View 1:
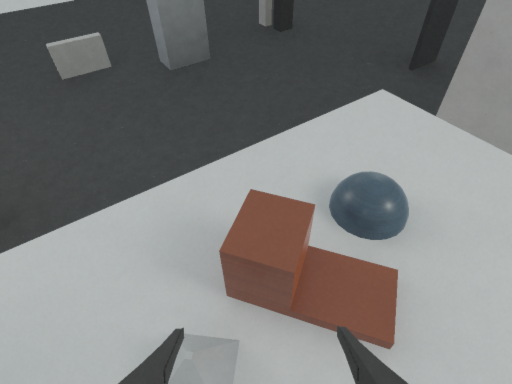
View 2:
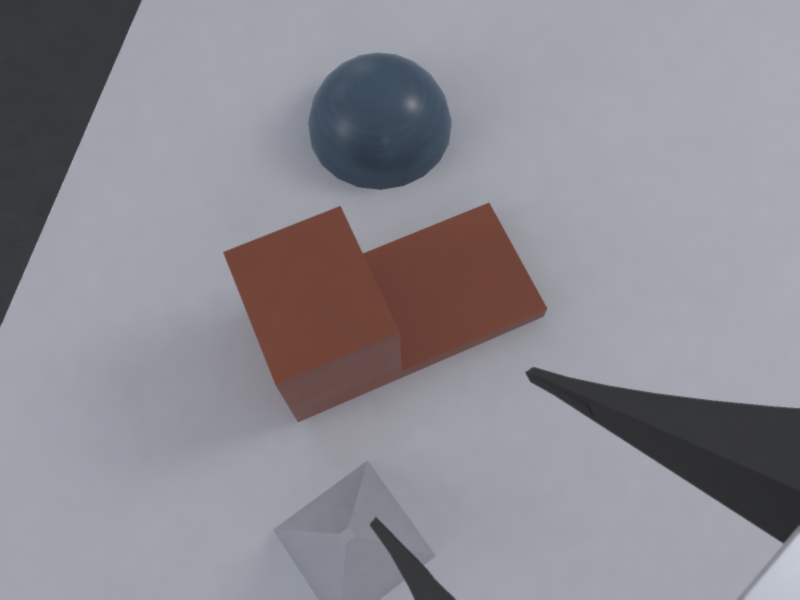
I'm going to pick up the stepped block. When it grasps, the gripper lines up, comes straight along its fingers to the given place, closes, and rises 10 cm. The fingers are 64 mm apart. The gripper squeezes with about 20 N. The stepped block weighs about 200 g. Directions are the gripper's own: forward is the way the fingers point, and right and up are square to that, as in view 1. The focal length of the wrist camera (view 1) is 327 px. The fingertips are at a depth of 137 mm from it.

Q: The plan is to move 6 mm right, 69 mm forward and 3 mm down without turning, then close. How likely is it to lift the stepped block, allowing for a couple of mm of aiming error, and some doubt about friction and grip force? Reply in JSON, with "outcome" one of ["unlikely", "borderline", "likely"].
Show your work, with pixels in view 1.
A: Open fingertips: (219, 278) and (320, 277)
Their height above the table: 50 mm
Way in: clear.
The fingers overlap it by 5 mm from their tips.
They only catch its edge, so the first finger pushes it aside.
Answer: {"outcome": "unlikely"}

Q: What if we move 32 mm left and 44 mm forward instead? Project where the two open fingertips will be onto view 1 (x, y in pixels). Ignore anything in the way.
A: (144, 291) and (259, 289)

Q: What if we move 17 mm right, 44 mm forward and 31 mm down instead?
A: (233, 342) and (346, 341)

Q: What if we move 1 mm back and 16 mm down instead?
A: (185, 368) and (336, 366)

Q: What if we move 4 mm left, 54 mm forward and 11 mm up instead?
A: (197, 266) and (308, 264)

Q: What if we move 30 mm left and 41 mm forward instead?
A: (145, 293) and (263, 292)

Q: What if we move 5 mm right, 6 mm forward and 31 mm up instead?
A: (195, 256) and (344, 255)
